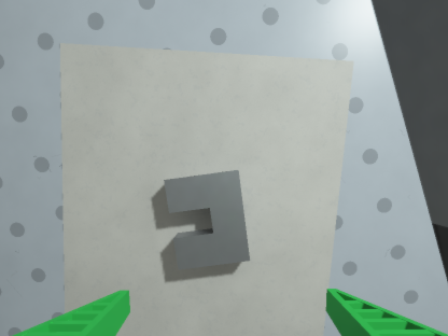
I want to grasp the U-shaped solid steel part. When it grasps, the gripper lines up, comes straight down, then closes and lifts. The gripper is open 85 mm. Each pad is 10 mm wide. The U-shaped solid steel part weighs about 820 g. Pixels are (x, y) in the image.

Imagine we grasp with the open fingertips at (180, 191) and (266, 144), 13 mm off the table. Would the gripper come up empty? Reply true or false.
true
